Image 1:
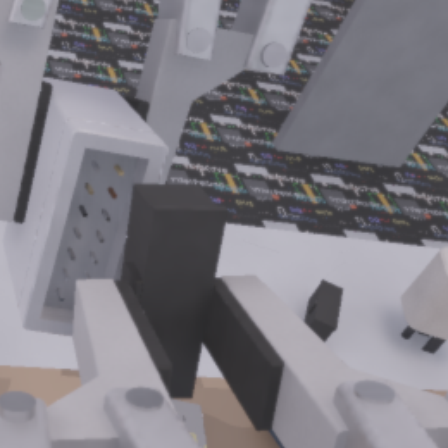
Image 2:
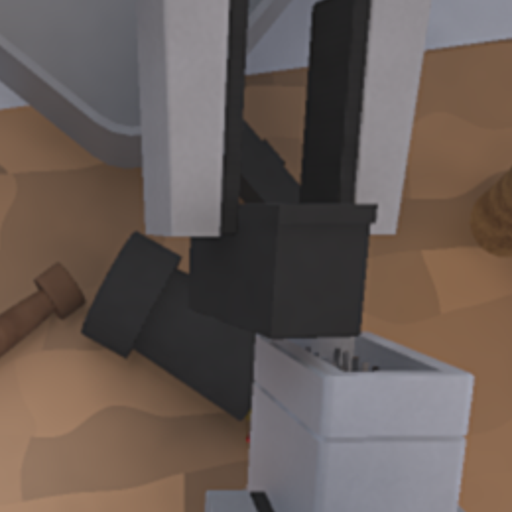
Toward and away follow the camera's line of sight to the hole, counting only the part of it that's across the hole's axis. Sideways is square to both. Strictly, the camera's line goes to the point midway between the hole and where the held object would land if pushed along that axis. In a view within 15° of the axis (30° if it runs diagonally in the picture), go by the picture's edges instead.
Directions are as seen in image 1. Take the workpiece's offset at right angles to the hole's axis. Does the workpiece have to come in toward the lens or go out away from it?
in
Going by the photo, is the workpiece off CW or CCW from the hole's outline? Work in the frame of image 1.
It's off 9.0° CCW.
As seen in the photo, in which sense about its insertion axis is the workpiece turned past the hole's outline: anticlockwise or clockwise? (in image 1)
anticlockwise
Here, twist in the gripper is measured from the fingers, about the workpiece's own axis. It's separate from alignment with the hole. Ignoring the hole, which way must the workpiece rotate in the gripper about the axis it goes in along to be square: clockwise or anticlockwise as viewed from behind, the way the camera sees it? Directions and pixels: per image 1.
anticlockwise
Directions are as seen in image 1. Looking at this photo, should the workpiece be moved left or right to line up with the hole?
It should be moved left.
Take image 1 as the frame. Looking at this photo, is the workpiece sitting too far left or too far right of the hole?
It's sitting too far right.
